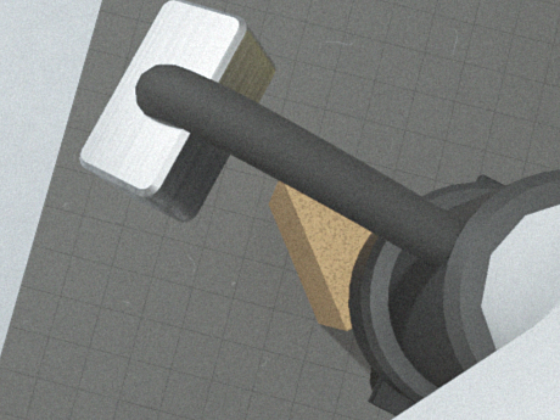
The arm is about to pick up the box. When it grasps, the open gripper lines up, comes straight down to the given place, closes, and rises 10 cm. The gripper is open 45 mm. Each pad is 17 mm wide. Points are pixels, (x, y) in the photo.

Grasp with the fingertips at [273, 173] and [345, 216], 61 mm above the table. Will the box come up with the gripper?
No
